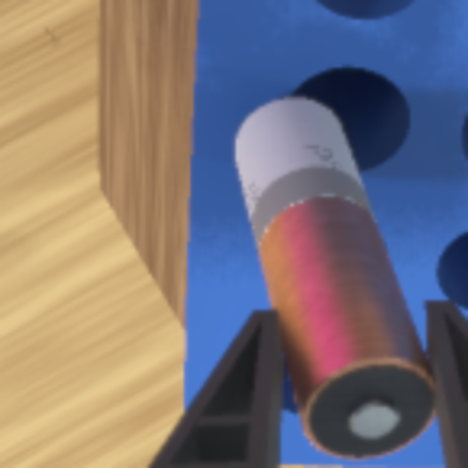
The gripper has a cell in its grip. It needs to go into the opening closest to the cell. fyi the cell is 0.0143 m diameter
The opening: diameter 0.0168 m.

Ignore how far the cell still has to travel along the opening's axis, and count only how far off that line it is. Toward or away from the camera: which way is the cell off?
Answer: Away from the camera
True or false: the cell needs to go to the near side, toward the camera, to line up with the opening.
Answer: True
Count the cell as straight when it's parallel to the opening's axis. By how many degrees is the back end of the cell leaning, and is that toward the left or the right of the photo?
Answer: 10°, toward the right.
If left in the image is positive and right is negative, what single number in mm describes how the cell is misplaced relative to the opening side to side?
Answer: +7.6 mm
